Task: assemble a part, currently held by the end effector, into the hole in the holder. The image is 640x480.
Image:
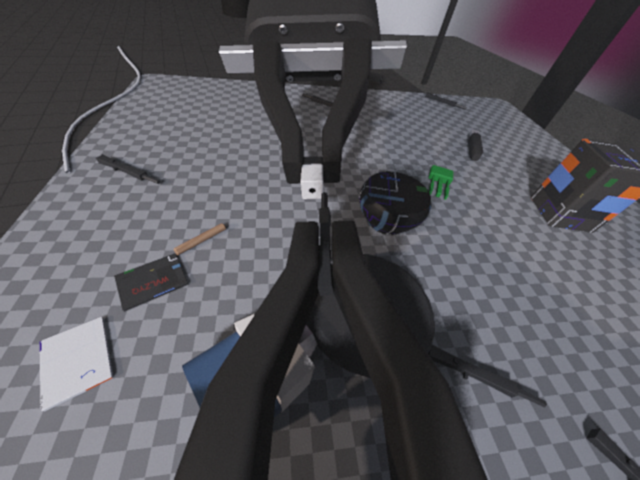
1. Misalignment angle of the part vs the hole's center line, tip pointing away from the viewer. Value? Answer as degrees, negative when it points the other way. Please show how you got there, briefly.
Tip at (324, 194)
50 mm back along its center line: (325, 277)
If it were straight, that would be at (325, 277)
The difference has a component of 0.0 px away from the viewer
At about 1.49 px/mm, that's 0.0 / 1.49 = 0.0 mm
Its back end leans asin(0.0 / 50) = 0° that way
=> 0
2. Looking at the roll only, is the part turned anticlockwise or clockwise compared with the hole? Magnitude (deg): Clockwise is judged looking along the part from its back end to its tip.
Hard to tell from this view: somewhere between 23° clockwise and 18° anticlockwise. A closer look or another angle would help.
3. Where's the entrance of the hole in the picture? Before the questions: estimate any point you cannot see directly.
(312, 190)
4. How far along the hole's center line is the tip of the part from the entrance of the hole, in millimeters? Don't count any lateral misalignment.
2.8 mm
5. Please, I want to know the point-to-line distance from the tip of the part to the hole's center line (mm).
6.3 mm
